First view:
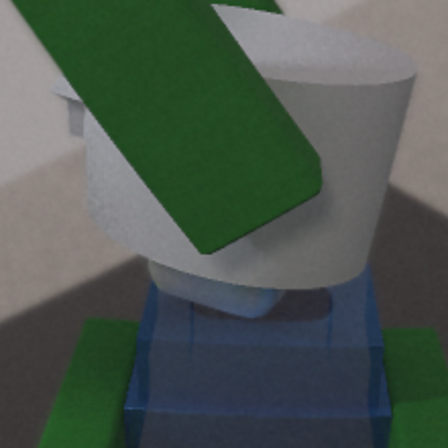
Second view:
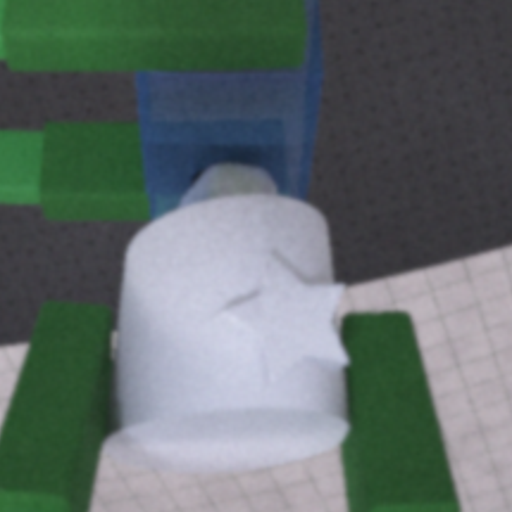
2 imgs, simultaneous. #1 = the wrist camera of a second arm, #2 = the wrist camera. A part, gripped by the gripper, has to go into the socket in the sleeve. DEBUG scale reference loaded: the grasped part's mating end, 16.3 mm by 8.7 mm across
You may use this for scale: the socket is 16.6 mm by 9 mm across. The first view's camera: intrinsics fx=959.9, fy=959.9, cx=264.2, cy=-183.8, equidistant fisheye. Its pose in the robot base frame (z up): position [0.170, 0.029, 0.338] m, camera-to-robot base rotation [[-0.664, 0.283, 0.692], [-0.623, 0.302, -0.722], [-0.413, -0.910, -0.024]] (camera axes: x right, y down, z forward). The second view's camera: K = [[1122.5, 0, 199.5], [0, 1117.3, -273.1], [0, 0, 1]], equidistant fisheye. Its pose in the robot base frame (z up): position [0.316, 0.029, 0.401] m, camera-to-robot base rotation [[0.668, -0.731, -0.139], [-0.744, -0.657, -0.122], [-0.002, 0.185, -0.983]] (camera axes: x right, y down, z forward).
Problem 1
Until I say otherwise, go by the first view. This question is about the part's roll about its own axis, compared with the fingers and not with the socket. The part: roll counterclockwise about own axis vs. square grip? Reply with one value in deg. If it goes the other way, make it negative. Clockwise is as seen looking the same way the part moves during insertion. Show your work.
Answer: Across its tip, its midline runs from [161, 273] to [273, 307]
Square in the fingers, that would run from [155, 282] to [276, 296]
So it's rolled about 20° clockwise
Answer: -20
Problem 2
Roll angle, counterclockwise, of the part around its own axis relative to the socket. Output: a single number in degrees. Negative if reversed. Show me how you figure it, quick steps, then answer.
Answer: Across its tip, its midline runs from [161, 273] to [273, 307]
Matched to the socket, that would run from [155, 282] to [276, 296]
So it's rolled about 20° clockwise
Answer: -20
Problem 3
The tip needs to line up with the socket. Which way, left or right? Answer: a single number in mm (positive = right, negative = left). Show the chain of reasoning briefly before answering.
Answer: Tip at [216, 290], socket at [261, 300]
Gap along the axis ≈ 1.5 mm
Pushed straight in, it lands at [215, 300]
Its miss has a component of 45.7 px left
Scale that way ≈ 8.54 px/mm
Offset = 45.7 / 8.54 = 5.4 mm
Answer: 5.4
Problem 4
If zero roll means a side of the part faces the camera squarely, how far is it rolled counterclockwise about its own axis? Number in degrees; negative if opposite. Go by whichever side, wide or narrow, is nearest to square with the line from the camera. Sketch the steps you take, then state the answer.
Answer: Across its tip, its midline runs from [161, 273] to [273, 307]
Square to the camera, that would run from [155, 282] to [276, 296]
So it's rolled about 20° clockwise
Answer: -20
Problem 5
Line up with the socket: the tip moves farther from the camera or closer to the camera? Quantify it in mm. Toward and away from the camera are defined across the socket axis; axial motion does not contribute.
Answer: 0.3 mm farther
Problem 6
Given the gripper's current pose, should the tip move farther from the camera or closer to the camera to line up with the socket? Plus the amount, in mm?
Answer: 0.3 mm farther
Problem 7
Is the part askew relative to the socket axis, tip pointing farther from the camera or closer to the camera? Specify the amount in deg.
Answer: 0 degrees
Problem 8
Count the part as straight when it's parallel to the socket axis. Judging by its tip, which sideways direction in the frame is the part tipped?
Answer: Left
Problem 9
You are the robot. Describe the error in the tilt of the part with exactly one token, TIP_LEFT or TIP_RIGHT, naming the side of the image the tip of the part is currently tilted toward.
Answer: TIP_LEFT
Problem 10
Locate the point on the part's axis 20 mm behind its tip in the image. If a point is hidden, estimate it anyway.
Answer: [233, 138]
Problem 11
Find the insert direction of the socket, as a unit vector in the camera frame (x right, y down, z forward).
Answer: [-0.03, 1.00, 0.05]
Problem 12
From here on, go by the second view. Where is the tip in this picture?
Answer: [224, 189]
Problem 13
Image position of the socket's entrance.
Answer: [227, 200]
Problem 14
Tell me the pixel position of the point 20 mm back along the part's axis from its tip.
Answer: [222, 345]
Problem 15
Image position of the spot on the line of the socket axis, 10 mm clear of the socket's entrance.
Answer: [227, 270]
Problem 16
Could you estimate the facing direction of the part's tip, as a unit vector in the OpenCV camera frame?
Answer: [0.02, -0.66, 0.75]
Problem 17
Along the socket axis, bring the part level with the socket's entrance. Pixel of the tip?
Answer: [224, 179]
